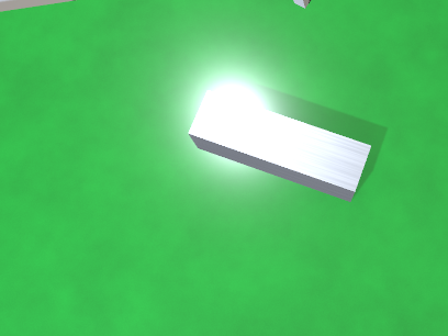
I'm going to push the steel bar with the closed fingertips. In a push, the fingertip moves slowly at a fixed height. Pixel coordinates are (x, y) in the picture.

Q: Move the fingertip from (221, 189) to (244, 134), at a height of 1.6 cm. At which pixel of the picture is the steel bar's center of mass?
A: (280, 147)

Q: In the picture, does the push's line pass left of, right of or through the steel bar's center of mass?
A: Left of it

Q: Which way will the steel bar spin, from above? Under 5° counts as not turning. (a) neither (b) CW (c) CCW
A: b
